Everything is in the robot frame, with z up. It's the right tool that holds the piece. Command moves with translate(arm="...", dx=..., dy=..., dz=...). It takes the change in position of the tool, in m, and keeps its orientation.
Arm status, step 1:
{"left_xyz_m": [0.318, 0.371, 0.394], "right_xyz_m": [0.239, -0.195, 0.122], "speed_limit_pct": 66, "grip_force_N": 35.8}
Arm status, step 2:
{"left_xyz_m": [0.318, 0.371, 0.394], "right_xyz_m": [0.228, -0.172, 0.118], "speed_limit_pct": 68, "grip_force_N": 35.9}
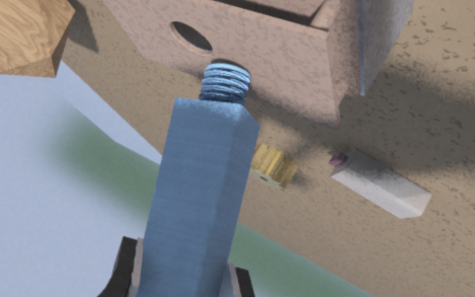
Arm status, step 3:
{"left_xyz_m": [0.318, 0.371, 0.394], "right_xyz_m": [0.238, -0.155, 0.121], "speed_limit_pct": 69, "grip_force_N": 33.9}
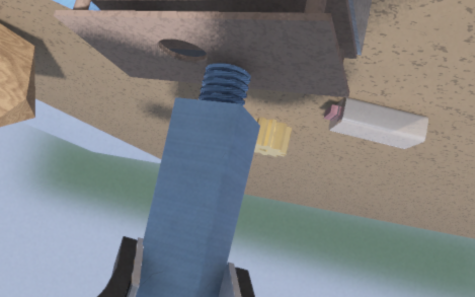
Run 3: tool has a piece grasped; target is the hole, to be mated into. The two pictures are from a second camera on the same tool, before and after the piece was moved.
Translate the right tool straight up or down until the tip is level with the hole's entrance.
translate(arm="right", dx=0.000, dy=0.000, dz=-0.003)

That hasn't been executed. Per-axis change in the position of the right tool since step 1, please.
[-0.001, 0.040, -0.001]

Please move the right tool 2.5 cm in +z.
translate(arm="right", dx=0.000, dy=0.000, dz=0.025)
